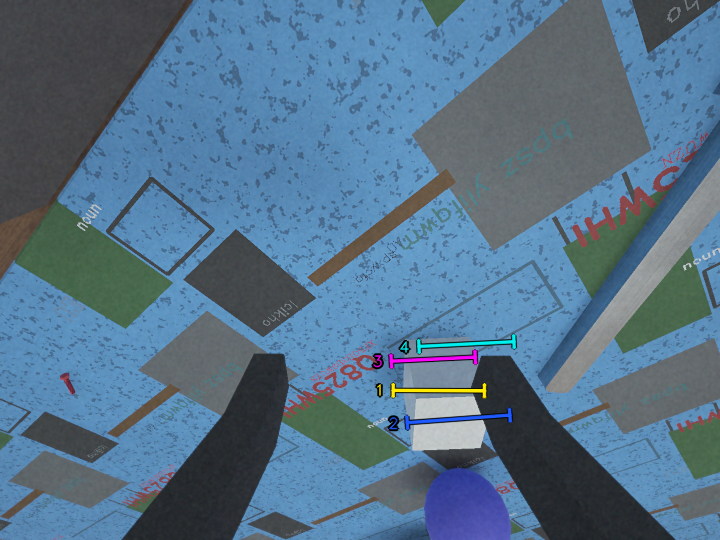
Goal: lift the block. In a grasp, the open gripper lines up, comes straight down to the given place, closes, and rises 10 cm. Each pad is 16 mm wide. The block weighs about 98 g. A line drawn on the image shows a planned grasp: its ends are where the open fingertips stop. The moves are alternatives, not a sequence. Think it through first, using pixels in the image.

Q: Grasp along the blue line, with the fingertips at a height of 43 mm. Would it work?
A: Open fingertips: (407, 422) and (509, 415)
Way in: clear.
The fingers overlap it by 3 mm from their tips.
Width at the pads: 44 mm
Once gripped, the pads press on it head-on.
Weight: about 98 g
Center of mass: (441, 392), 1 mm horizontally from the middle of where it's gripped
The pads can hold that.
Answer: Yes.

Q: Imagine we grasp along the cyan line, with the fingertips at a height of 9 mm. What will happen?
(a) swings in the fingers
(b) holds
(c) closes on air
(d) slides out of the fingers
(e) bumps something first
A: Open fingertips: (418, 346) and (513, 341)
Way in: a finger hits the block at (429, 404).
Answer: e
